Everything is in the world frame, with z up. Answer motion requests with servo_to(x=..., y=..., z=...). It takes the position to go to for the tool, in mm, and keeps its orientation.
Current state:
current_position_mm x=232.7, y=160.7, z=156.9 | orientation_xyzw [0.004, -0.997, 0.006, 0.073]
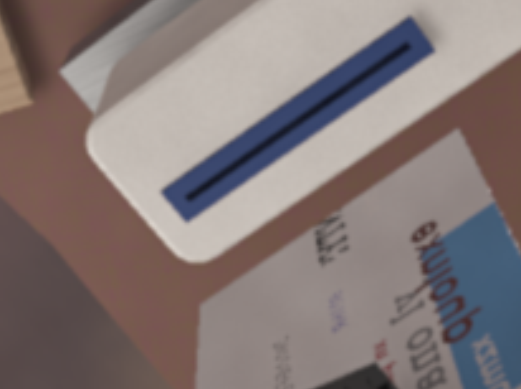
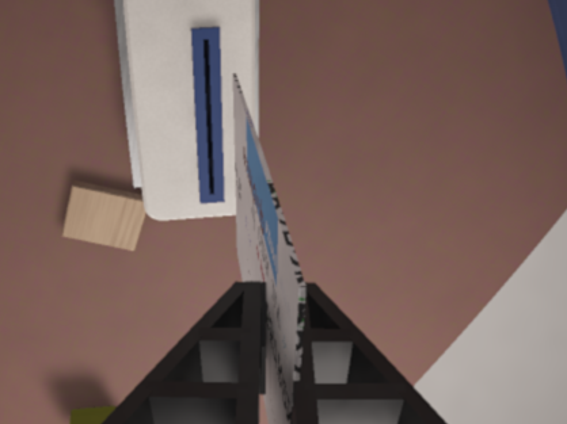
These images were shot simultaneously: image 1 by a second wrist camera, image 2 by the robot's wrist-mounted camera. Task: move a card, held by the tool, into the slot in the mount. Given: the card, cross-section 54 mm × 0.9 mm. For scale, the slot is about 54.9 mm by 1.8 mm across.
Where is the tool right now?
x=232.7, y=160.7, z=156.9
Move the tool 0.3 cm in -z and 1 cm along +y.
servo_to(x=232.7, y=170.7, z=153.9)
